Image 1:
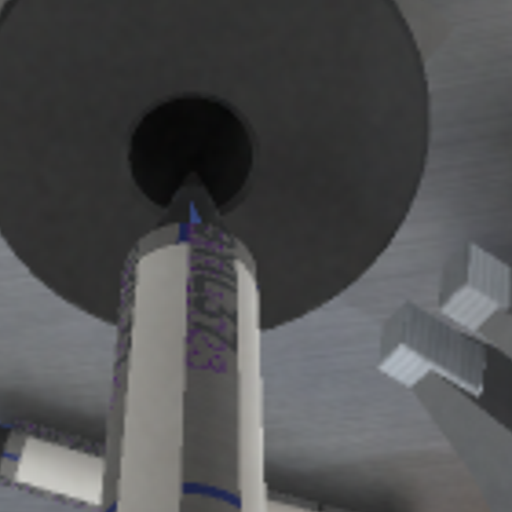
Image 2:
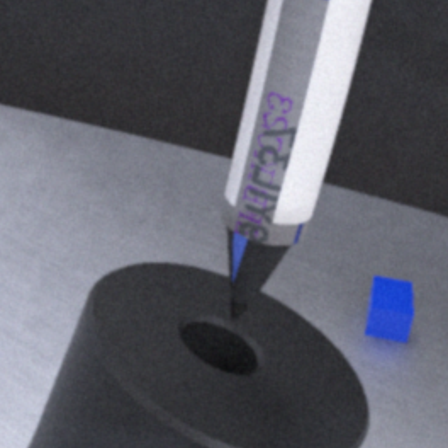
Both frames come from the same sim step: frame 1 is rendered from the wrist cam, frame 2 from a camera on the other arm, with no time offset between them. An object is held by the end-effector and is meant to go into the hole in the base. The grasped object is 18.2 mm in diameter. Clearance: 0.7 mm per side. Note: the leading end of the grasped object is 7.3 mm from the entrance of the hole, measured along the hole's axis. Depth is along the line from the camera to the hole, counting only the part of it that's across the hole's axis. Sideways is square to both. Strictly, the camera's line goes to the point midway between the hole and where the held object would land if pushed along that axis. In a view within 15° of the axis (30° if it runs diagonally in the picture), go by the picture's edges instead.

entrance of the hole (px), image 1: (190, 159)
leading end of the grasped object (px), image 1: (192, 177)
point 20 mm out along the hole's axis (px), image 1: (193, 206)
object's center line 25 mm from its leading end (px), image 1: (189, 277)
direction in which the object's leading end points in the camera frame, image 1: [0.04, -0.50, 0.87]
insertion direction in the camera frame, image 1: [0.00, -0.30, 0.95]
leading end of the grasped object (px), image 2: (235, 318)
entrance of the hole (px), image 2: (222, 343)
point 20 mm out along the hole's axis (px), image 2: (260, 271)
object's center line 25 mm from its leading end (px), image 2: (263, 221)
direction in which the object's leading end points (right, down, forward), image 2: [-0.16, 0.87, 0.46]
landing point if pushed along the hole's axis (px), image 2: (221, 343)
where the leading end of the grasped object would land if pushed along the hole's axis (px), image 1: (191, 161)
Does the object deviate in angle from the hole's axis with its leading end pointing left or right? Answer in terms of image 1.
right
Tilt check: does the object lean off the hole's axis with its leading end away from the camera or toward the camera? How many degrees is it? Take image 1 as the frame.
12.4° toward
